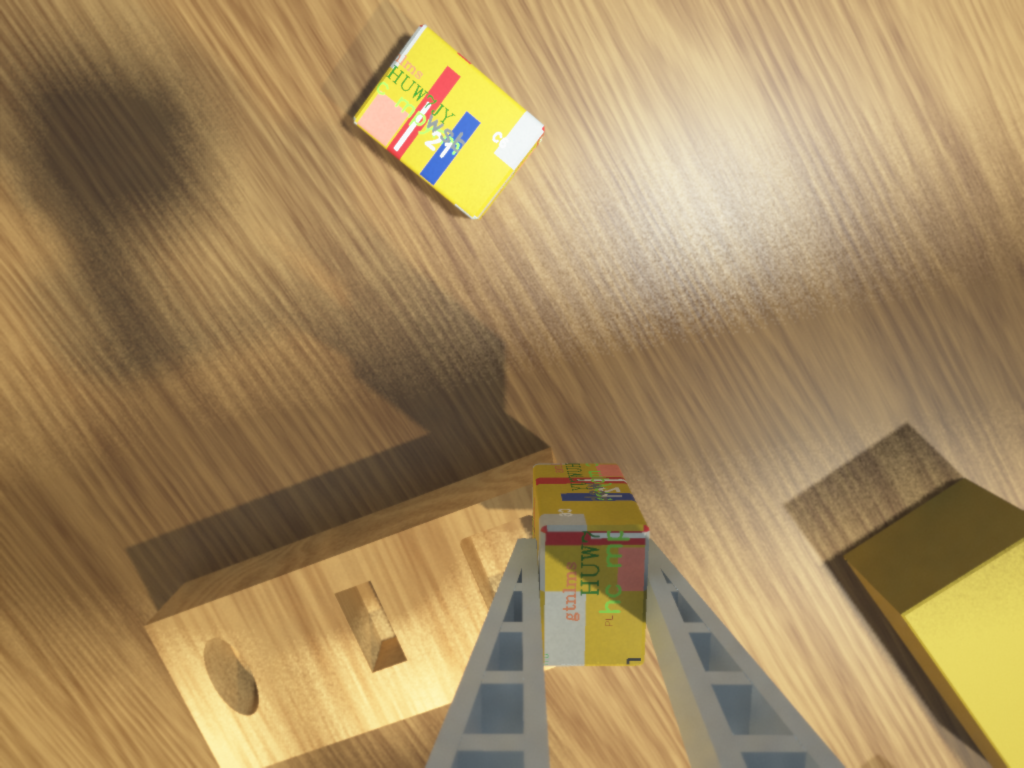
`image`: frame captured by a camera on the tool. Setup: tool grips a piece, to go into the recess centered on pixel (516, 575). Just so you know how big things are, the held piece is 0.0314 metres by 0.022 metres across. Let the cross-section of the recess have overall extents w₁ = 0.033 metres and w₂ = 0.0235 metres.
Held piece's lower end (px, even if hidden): (574, 520)
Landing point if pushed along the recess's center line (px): (569, 492)
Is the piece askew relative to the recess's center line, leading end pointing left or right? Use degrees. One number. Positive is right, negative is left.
-1
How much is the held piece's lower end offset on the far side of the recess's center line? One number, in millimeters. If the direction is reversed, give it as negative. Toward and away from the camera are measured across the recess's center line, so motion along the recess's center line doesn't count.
-24.7
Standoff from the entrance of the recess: 20.7 mm
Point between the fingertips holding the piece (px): (584, 557)
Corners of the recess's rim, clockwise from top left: (457, 540), (533, 513), (573, 610), (499, 636)
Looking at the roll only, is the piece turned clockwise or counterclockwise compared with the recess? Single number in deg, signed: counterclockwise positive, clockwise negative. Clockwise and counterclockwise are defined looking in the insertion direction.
-21
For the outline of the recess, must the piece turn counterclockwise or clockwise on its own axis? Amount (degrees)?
Counterclockwise, 21°
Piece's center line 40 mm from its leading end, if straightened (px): (589, 595)
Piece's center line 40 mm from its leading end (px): (592, 594)
